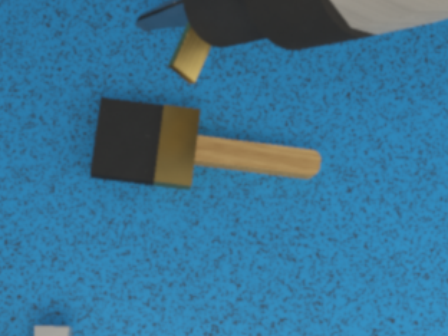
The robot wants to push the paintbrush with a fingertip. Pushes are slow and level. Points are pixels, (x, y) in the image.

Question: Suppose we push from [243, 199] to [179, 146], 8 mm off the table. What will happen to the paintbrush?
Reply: It slides along with almost no turn.
